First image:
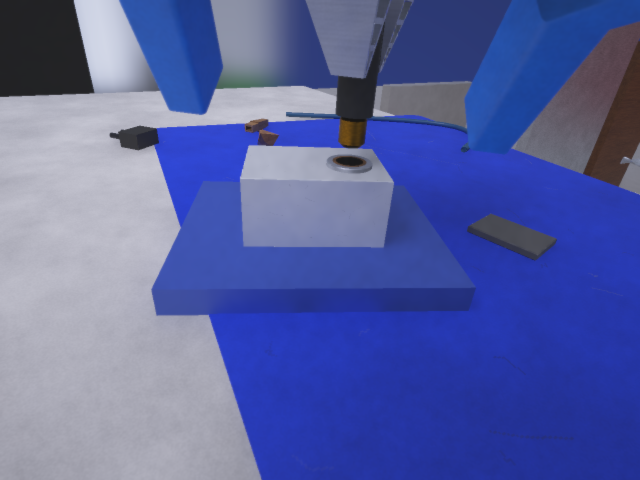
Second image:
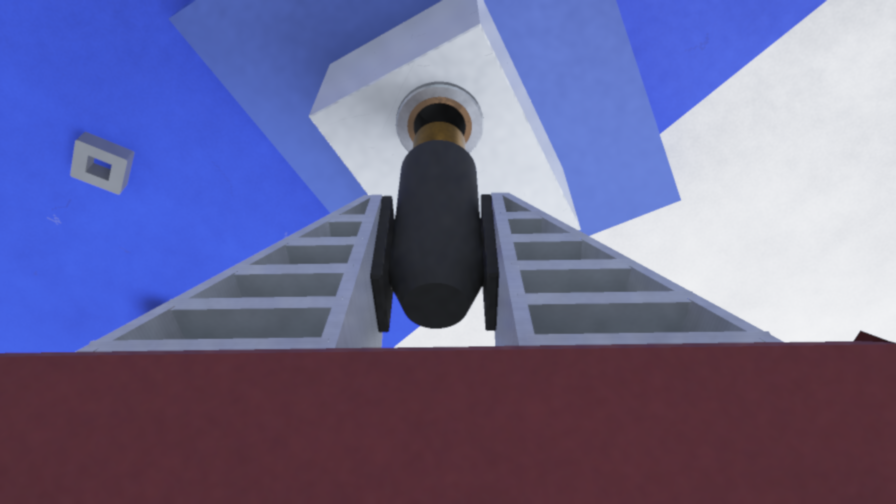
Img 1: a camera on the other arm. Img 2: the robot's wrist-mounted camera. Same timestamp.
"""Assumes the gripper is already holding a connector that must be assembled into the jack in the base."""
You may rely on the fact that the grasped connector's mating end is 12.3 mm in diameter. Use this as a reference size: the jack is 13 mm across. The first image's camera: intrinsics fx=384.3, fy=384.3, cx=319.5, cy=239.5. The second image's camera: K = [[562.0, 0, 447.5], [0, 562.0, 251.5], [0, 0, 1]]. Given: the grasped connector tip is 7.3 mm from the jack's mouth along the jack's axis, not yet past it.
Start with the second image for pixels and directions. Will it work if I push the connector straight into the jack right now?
Yes. It's lined up and straight, so push it straight in.
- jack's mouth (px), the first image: (349, 161)
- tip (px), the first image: (350, 145)
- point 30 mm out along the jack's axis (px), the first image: (356, 93)
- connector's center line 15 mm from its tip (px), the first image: (354, 112)
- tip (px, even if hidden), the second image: (439, 141)
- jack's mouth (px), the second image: (439, 127)
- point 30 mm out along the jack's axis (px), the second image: (438, 196)
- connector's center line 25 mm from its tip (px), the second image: (438, 203)
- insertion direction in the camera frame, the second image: [0.00, -0.65, 0.76]
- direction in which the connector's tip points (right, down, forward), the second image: [0.00, -0.65, 0.76]
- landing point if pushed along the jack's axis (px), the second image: (439, 127)
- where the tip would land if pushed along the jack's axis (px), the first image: (349, 161)

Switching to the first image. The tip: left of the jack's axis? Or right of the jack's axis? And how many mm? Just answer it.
0.0 mm
